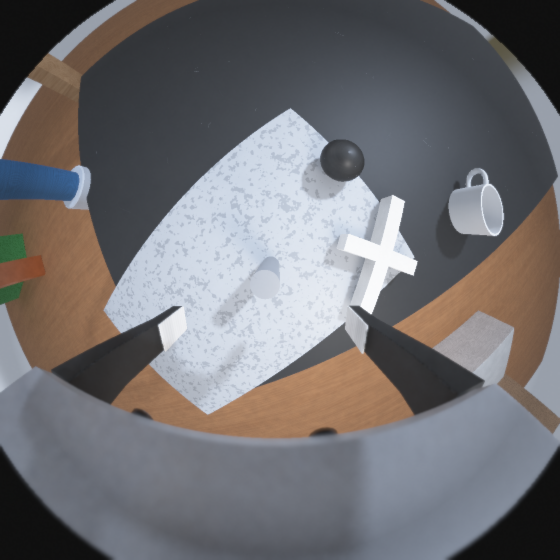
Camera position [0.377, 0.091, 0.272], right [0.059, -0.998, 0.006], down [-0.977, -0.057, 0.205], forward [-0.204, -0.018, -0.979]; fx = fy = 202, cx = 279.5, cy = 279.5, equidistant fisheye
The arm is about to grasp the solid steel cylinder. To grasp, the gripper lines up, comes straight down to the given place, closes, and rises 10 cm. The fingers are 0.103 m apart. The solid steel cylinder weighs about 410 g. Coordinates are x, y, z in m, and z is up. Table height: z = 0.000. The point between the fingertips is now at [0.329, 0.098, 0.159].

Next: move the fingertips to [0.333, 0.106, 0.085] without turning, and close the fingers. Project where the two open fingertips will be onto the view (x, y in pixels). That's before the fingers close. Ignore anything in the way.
[209, 284] and [315, 283]

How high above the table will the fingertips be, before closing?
0.085 m

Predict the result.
It's held firmly, and lifts cleanly.

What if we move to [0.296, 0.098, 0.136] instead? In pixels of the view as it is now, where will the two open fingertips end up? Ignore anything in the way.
[201, 343] and [330, 344]

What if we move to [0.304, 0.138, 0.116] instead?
[169, 320] and [279, 324]
